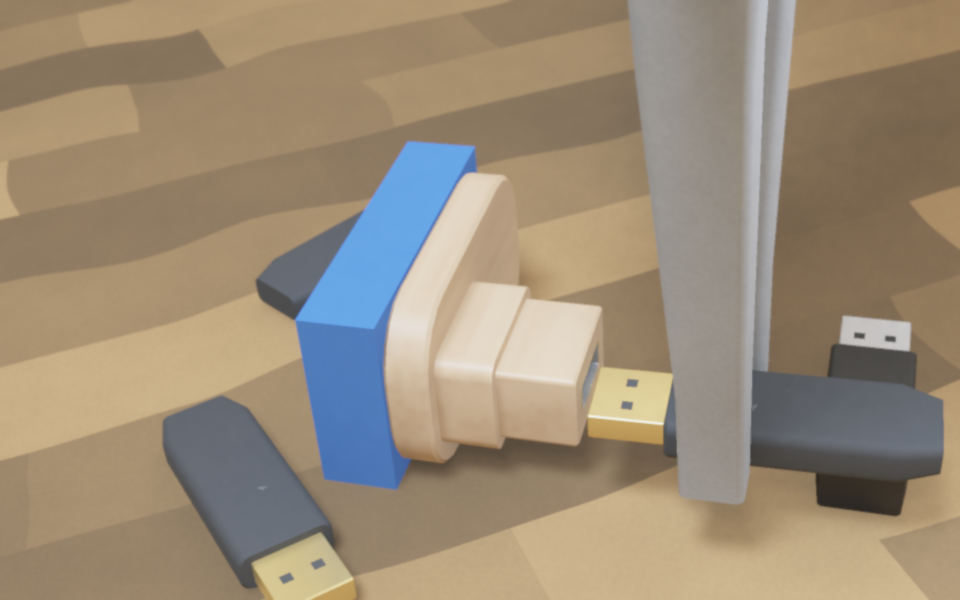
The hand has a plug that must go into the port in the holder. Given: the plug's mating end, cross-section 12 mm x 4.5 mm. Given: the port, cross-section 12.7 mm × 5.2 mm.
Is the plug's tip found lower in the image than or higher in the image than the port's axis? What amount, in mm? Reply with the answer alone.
4 mm lower
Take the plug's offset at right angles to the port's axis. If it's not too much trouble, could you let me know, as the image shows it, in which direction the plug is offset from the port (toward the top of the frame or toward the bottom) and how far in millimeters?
Toward the bottom of the frame, 4 mm
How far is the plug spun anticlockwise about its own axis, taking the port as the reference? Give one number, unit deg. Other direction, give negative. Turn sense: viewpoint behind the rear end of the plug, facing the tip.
2
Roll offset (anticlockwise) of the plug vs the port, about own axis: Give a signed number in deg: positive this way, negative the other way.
2
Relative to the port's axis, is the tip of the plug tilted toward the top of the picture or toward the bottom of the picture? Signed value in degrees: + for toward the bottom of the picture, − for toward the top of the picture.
1
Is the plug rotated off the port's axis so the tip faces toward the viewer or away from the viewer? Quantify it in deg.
1° toward
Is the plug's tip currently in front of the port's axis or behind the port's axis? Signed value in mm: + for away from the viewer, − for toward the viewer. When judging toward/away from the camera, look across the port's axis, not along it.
-9
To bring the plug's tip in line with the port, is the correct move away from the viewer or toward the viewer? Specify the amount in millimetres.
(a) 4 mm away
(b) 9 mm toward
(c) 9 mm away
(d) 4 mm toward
c
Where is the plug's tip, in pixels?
(594, 401)
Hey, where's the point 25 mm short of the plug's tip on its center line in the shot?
(754, 417)
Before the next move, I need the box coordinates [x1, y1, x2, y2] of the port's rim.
[581, 339, 598, 412]
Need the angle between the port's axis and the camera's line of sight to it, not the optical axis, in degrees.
80
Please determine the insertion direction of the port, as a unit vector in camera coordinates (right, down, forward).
[-0.96, -0.10, 0.26]
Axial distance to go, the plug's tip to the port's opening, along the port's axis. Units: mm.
3 mm
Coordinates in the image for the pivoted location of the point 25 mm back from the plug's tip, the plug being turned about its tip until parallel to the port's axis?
(753, 420)
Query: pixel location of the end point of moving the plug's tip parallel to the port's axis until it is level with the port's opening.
(578, 399)
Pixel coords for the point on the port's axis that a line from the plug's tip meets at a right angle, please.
(605, 377)
